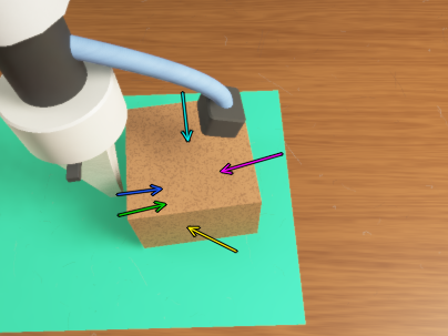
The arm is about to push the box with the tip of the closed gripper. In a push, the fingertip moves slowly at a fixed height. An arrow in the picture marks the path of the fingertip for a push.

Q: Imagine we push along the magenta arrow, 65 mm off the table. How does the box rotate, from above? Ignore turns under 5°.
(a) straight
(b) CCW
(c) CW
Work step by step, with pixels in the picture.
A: The push goes from (281, 154) to (221, 171).
In the picture, it goes mostly left.
The center of mass is at (192, 172). Projected to the push's height, it's at (189, 156).
The push's line passes below the center of mass.
Pushing left, below the center of mass, turns it clockwise.
Answer: c
